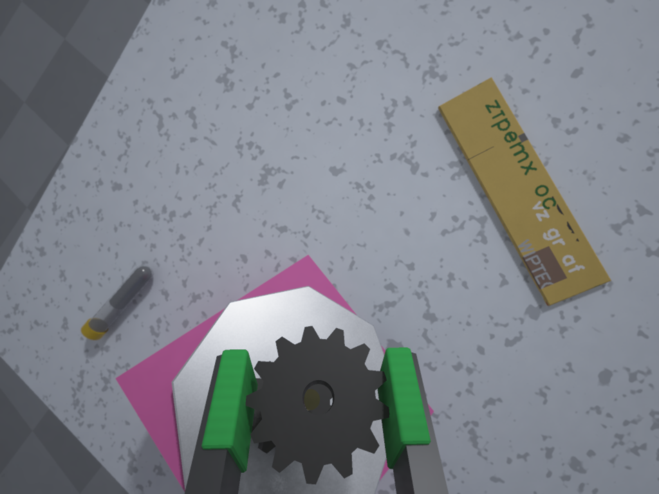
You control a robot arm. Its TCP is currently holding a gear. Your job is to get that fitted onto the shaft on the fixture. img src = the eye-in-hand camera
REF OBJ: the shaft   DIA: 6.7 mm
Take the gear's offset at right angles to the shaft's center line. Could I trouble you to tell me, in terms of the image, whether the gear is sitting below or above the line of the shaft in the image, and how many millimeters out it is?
Below, 0.7 mm
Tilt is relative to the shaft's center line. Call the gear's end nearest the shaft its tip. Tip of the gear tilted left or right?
Right
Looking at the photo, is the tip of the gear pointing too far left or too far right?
It's pointing too far right.
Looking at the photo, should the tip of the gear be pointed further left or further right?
It should be pointed further left.
